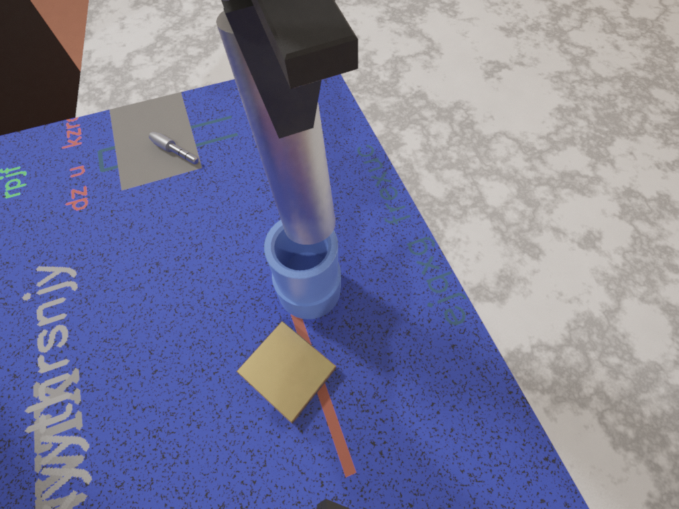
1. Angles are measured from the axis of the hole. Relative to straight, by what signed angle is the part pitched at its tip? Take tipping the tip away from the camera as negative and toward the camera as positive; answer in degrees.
+10°
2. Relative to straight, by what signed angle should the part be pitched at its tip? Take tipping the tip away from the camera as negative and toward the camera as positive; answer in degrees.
-10°
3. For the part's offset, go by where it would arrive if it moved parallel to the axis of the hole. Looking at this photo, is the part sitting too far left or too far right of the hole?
It's sitting too far right.
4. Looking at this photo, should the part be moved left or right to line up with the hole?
It should be moved left.
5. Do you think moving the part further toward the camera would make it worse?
No
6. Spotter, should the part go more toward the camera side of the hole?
Yes
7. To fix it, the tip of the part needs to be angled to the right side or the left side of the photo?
It needs to be angled to the left side.
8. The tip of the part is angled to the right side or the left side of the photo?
It is angled to the right side.
